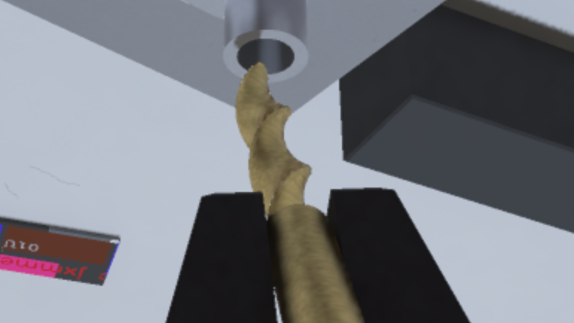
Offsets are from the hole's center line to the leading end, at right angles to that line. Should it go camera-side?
No.
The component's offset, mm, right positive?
-1.1 mm
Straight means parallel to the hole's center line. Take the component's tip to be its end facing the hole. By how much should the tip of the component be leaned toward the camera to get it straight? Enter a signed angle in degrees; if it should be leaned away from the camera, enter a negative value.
32°
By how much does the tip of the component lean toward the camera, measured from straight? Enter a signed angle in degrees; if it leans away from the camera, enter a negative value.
-32°
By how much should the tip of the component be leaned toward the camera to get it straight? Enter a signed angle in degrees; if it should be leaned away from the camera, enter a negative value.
32°
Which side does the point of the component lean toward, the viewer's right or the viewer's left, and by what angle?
The viewer's left, 6°
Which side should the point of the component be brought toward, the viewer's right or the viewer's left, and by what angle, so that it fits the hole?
The viewer's right, 6°
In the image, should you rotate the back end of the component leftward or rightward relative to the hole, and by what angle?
Leftward, 6°
